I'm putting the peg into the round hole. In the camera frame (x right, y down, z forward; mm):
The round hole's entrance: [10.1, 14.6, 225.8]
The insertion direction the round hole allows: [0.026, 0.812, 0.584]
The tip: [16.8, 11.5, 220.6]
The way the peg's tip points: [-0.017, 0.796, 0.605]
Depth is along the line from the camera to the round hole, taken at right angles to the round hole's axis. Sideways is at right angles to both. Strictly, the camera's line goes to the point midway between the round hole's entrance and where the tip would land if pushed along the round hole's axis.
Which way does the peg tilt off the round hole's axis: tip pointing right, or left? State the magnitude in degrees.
left, 2.5°
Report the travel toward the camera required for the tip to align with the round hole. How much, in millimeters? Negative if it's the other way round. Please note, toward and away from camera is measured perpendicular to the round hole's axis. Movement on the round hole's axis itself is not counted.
-2.0
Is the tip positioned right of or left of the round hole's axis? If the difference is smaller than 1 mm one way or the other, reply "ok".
right
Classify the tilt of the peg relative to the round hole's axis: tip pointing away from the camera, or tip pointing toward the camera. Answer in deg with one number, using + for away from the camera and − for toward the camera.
1.4
